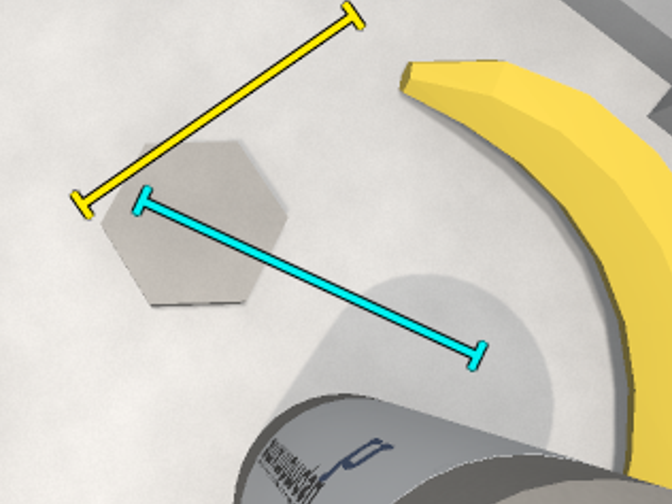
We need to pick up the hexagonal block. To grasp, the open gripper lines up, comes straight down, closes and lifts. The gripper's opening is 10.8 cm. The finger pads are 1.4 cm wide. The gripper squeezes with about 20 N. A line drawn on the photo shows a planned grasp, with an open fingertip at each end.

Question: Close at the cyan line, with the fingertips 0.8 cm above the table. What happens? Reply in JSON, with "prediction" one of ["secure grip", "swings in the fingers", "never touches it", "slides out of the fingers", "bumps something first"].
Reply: {"prediction": "bumps something first"}
